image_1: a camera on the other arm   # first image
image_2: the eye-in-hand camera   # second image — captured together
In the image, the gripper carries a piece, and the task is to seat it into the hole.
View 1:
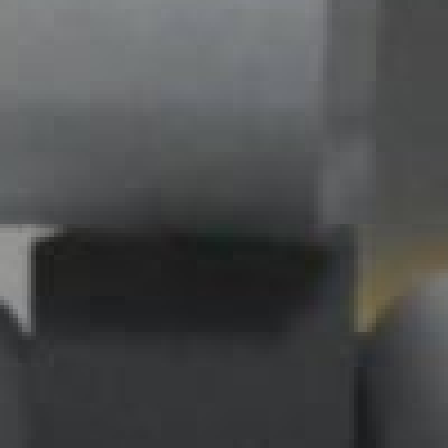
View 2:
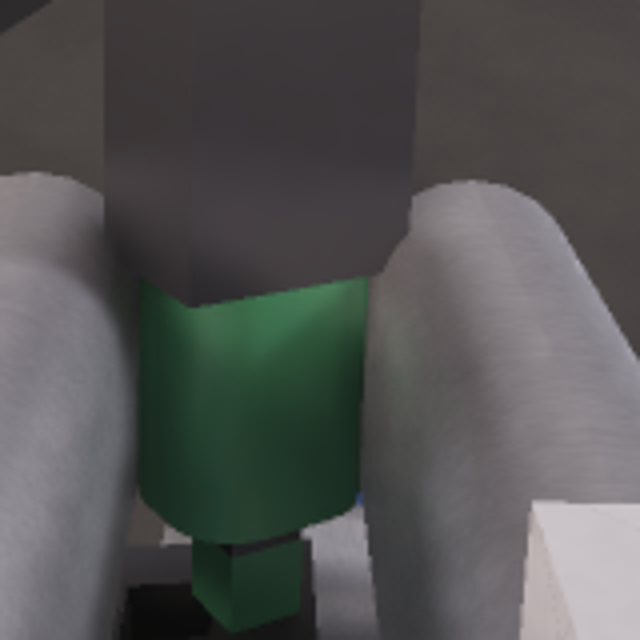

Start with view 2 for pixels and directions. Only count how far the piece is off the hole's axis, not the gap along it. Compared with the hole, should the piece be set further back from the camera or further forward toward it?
Further back

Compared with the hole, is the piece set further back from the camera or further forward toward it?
Further forward

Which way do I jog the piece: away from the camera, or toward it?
away

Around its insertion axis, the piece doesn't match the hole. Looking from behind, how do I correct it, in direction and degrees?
Clockwise by 31°

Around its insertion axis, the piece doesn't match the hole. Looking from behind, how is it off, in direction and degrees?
Counter-clockwise by 31°

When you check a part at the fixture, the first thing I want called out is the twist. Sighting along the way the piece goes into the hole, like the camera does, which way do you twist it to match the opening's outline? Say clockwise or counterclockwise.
clockwise

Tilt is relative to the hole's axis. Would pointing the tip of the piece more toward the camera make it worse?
Yes

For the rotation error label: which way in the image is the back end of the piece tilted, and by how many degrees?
Right, 5°

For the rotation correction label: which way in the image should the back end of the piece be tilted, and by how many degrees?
Left, 5°

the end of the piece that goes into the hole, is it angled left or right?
left

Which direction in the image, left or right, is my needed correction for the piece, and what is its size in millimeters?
Left, 4.5 mm

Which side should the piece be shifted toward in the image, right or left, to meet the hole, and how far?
Left, 4.5 mm

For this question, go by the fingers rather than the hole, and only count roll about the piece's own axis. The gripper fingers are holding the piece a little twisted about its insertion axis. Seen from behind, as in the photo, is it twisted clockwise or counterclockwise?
Counterclockwise

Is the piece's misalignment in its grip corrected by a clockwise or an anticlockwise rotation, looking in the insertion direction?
Clockwise

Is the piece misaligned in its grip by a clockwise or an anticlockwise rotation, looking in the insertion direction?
Anticlockwise
